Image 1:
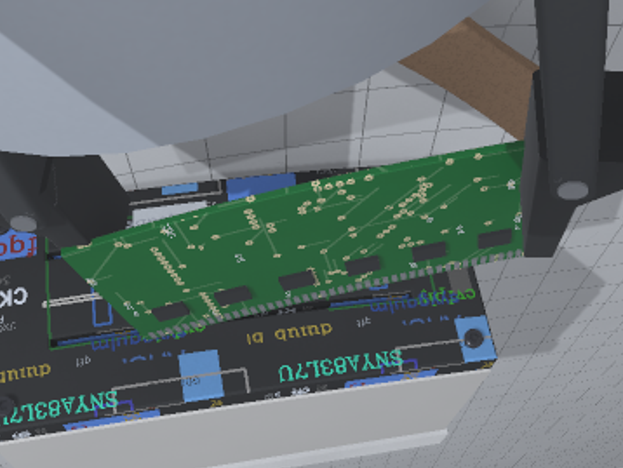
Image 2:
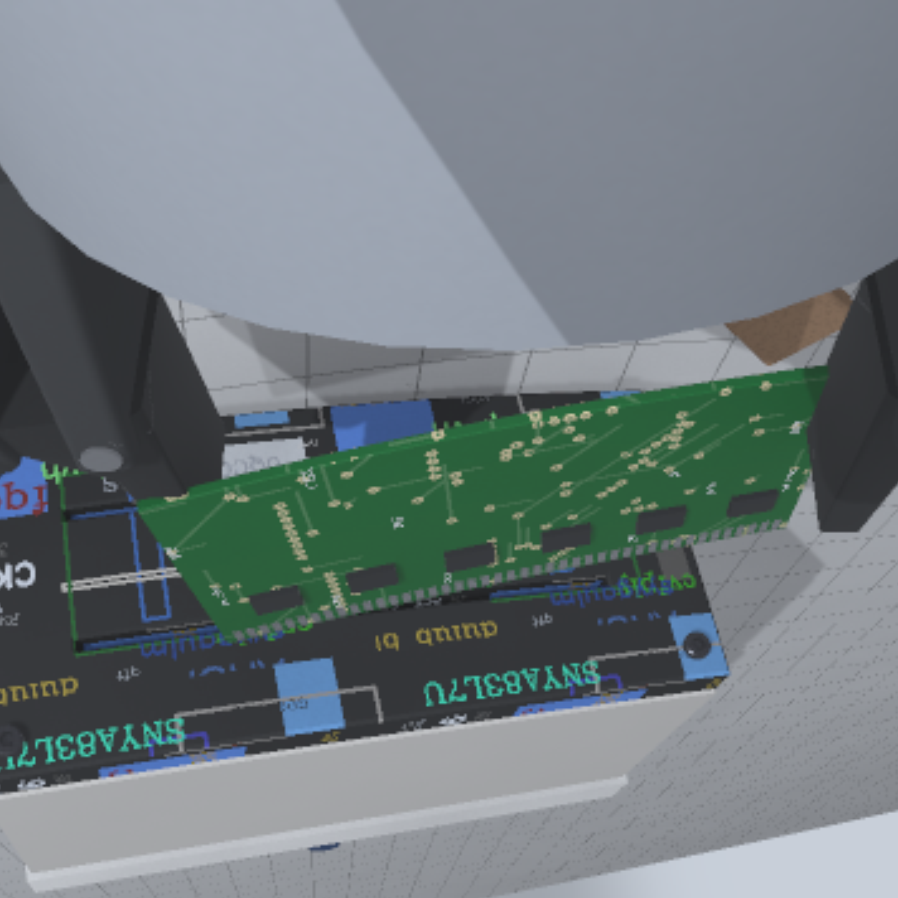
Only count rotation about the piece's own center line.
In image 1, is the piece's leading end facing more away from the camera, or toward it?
Away
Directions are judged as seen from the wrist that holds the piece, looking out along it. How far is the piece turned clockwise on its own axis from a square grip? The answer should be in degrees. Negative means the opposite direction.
-11.3
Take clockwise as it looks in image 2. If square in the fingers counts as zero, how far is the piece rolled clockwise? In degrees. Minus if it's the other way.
-11.3
